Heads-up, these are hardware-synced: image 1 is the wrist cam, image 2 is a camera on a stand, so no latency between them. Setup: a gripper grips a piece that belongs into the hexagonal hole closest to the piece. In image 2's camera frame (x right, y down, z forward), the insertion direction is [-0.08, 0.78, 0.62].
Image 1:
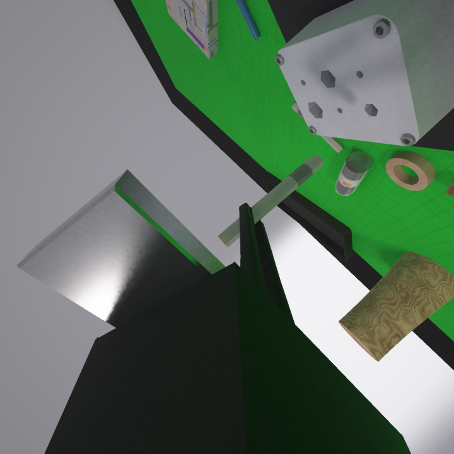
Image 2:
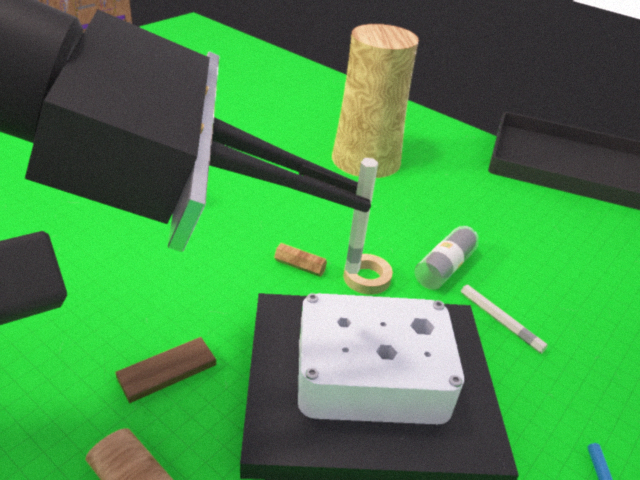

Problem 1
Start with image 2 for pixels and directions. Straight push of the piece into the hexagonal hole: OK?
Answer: Not yet. Swing the piece's back end 2° to the far side, pivoting on its tip. Roll it 5° clockwise, as seen from its back end. Move the piece 1 mm to the near side. Then slide it straight in.
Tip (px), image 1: (318, 159)
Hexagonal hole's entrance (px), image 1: (370, 110)
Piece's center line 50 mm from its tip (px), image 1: (248, 220)
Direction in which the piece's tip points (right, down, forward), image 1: [0.76, -0.65, 0.05]
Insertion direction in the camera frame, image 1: [0.74, -0.67, 0.02]
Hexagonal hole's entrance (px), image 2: (344, 322)
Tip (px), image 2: (352, 269)
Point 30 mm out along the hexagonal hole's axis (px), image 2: (350, 283)
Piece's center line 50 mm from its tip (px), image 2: (364, 193)
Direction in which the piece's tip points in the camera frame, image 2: [-0.08, 0.75, 0.65]
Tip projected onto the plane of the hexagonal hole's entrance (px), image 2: (344, 320)
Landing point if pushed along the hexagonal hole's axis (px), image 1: (371, 112)
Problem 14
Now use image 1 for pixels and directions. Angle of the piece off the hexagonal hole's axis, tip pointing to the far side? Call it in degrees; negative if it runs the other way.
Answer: 1
